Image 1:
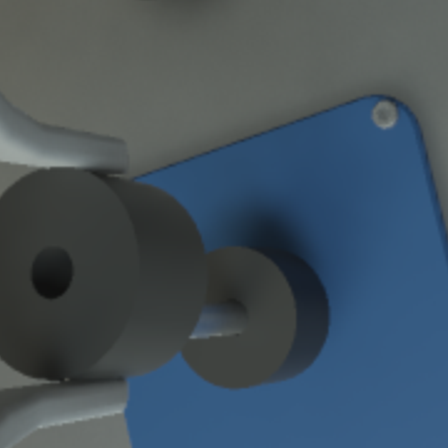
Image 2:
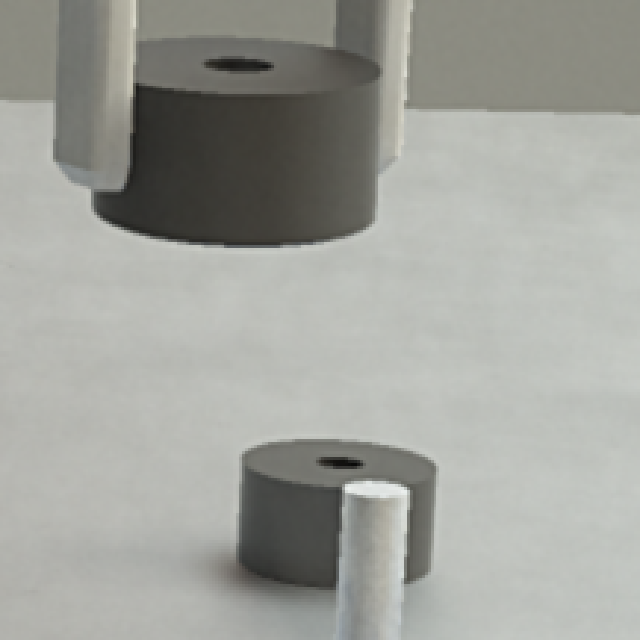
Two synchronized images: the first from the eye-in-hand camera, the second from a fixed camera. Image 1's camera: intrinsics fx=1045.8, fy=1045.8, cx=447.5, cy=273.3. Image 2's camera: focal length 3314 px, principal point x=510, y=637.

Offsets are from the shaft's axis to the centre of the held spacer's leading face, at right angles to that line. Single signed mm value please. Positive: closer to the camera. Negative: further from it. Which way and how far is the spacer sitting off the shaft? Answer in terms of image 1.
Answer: 15.7

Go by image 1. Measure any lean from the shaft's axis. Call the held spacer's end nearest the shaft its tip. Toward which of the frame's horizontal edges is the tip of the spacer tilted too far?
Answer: Toward the bottom edge

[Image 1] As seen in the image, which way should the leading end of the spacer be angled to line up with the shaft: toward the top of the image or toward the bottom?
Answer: top

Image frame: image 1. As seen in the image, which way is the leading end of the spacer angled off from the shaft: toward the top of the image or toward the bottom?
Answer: bottom

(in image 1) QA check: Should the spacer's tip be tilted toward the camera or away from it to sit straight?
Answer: The tip should be tilted 2° away from the camera.

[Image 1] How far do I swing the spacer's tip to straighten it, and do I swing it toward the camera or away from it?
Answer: 2°, away from the camera

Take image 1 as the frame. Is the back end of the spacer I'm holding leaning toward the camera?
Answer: No.

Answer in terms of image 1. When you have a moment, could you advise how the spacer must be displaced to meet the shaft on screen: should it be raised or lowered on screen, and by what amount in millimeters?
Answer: Lowered, 7.0 mm

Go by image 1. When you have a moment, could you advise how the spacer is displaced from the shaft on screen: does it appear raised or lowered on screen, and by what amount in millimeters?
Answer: Raised, 7.0 mm

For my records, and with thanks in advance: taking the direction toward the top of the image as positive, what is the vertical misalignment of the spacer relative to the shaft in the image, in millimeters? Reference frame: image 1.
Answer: +7.0 mm
